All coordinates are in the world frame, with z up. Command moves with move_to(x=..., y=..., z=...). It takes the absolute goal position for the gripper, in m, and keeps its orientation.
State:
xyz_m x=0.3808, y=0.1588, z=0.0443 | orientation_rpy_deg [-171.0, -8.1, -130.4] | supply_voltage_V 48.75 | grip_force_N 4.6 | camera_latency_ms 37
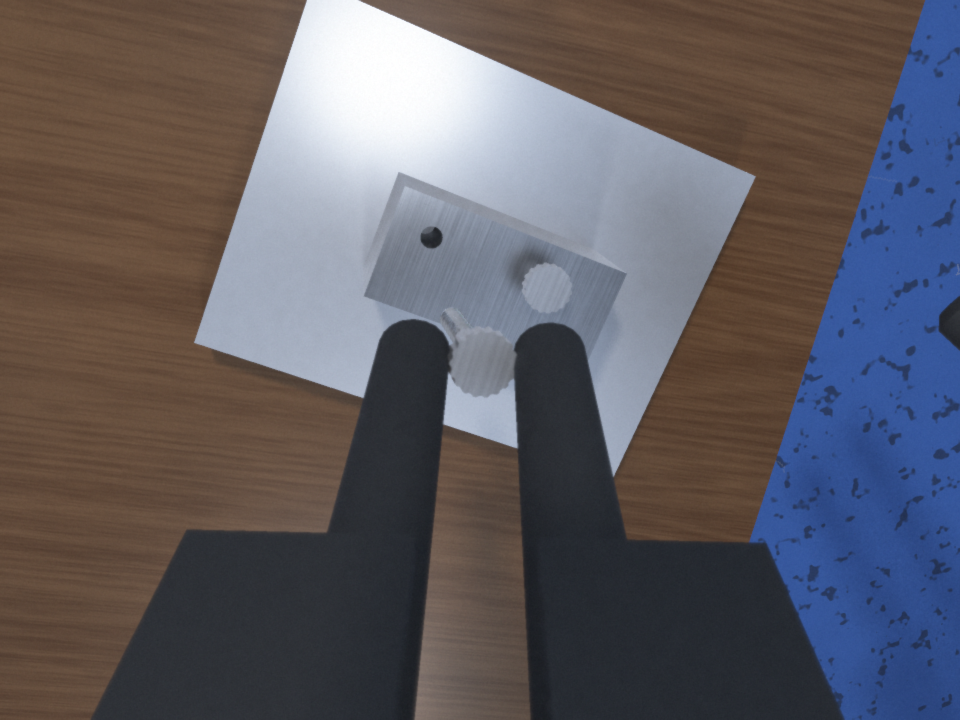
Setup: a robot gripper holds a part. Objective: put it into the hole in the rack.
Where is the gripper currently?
x=0.3808, y=0.1588, z=0.0443
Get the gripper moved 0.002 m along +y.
move_to(x=0.3808, y=0.1608, z=0.0443)
